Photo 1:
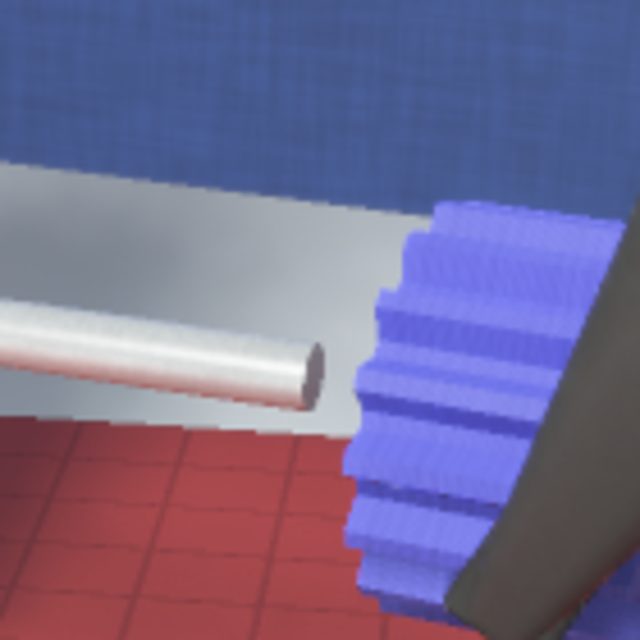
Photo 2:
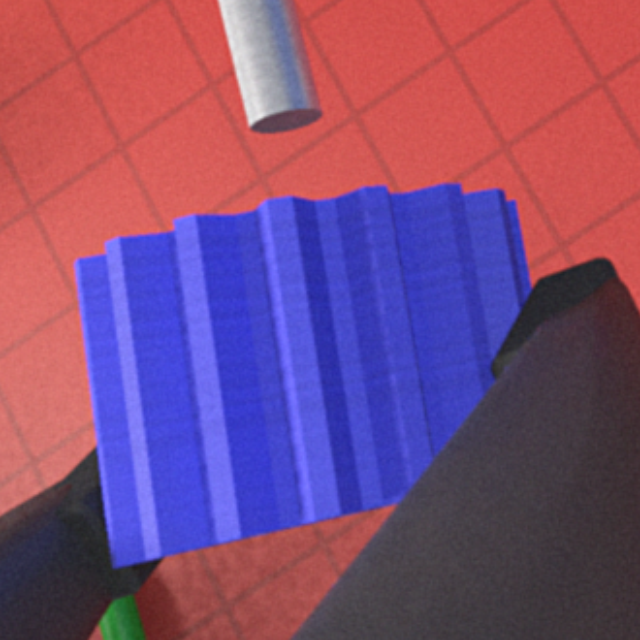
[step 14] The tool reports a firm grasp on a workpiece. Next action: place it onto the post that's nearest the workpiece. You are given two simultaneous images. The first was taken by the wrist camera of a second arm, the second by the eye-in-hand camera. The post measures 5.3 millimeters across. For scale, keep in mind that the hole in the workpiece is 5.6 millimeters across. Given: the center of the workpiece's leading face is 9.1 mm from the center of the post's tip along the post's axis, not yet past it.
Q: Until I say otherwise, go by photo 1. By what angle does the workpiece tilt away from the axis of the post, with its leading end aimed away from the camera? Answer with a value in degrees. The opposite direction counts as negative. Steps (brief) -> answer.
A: If it were straight, the workpiece would be seen about 76° from end-on
It's seen about 71° from end-on
Its rear end leans 76 - 71 = 5° nearer to the camera, so its leading end points further from the camera
So: 5

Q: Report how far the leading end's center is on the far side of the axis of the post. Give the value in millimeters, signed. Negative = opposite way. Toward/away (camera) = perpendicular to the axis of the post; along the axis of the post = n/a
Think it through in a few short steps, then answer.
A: Photo 1: leading end at (425, 406), post at (313, 377)
Photo 2: leading end at (307, 237), post at (287, 121)
Let g be the gap along the axis, d the offset away from photo 1's camera, and s the offset downward in photo 1
s ≈ 0.9 mm
In photo 1 it looks 8.5 mm out along the axis: 0.96 g + 0.28 d = 8.5
In photo 2 it looks -0.6 mm across the axis (right is positive): 0.99 d + 0.14 s = -0.6
Solving: g = 9.1 mm, d = -0.7 mm
So: -0.7

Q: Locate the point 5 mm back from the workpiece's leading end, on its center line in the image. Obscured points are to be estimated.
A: (488, 417)

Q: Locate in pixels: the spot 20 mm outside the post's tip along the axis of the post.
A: (572, 415)

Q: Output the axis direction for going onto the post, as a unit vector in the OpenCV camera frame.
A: [-0.92, -0.15, 0.36]

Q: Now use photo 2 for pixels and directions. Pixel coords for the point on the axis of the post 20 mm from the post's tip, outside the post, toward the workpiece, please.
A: (349, 370)

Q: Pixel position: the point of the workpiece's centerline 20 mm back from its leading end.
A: (348, 500)

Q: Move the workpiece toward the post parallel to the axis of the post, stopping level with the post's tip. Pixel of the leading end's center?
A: (279, 126)

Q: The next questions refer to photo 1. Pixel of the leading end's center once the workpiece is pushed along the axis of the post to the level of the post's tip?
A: (309, 389)

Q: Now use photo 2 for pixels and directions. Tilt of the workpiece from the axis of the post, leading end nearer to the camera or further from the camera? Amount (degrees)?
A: Nearer, 2°
